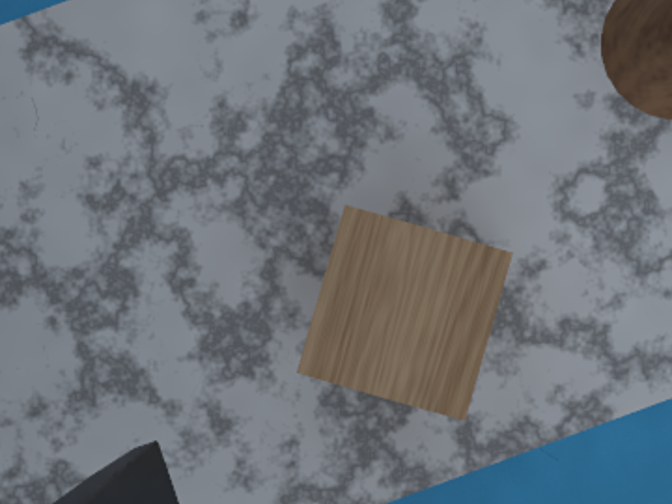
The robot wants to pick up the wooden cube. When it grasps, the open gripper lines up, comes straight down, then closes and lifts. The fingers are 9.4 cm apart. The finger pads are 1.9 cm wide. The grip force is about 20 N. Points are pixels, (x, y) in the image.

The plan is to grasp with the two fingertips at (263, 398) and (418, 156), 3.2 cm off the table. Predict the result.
It's held firmly, and lifts cleanly.
